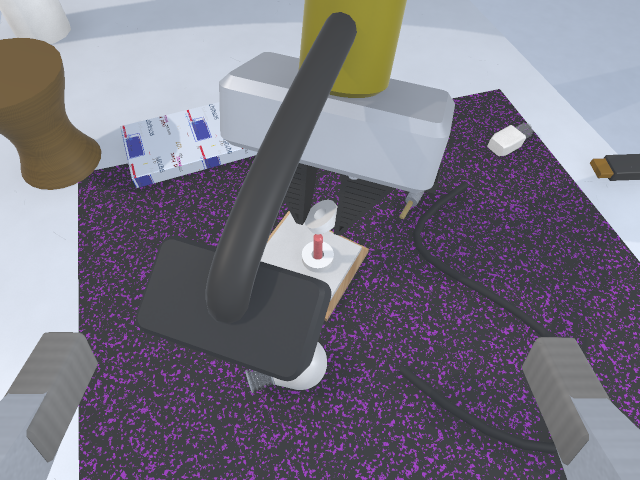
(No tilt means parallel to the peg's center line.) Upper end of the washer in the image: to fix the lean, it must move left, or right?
right
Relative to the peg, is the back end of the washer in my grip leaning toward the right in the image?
No
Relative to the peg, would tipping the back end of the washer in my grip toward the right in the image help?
Yes
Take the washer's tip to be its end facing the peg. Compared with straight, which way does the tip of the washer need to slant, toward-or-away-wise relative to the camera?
Away from the camera
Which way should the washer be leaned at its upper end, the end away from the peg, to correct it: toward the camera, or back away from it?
Toward the camera
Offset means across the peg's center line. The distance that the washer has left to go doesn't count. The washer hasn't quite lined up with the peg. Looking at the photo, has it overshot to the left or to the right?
It has overshot to the right.
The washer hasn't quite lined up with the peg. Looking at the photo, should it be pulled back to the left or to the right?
It should be pulled back to the left.
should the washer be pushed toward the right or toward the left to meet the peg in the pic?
toward the left
